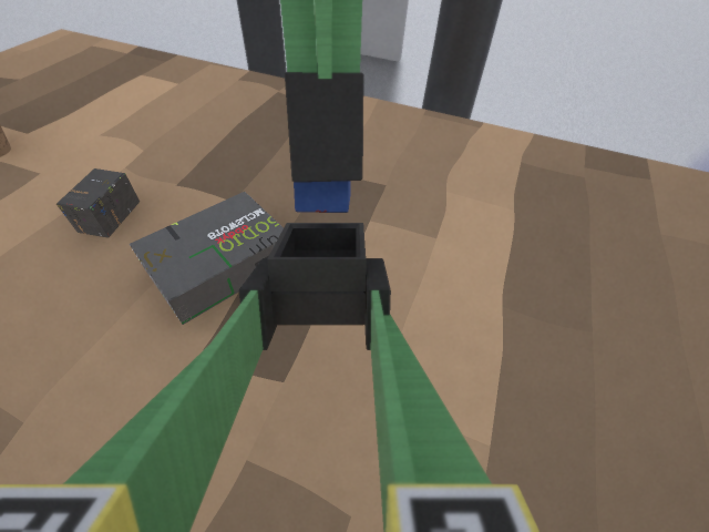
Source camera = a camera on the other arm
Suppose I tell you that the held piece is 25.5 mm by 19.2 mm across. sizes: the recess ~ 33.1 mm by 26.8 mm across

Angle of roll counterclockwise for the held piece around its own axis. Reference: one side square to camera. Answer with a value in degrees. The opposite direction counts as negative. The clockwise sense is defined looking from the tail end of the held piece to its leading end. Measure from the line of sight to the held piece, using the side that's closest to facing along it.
-6

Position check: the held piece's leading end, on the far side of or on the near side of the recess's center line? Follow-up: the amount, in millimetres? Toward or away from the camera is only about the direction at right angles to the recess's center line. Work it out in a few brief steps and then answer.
Leading end at (325, 204), recess at (321, 238)
Gap along the axis ≈ 11.6 mm
Pushed straight in, it lands at (325, 232)
Its miss has a component of 6.3 px to the far side
Scale that way ≈ 0.87 px/mm
Offset = 6.3 / 0.87 = 7.2 mm
=> far side, 7.2 mm

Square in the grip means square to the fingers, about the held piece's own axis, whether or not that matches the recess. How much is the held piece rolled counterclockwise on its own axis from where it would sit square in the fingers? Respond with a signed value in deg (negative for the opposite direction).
-9

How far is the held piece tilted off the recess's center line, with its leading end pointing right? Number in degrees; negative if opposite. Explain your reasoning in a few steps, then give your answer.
Leading end at (325, 204)
10 mm back along its center line: (324, 178)
If it were straight, that would be at (324, 178)
The difference has a component of 0.4 px right
At about 2.64 px/mm, that's 0.4 / 2.64 = 0.2 mm
Its tail end leans asin(0.2 / 10) = 1° that way, so its leading end points left
=> -1

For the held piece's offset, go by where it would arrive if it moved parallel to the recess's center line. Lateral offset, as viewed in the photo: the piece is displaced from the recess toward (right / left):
Right

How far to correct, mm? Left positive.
1.9 mm

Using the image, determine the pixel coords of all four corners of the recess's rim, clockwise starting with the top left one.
(293, 224), (355, 224), (356, 255), (278, 255)

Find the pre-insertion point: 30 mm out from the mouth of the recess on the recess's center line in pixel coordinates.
(318, 158)

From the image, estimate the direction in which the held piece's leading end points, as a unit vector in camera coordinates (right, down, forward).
[-0.01, 0.91, 0.41]
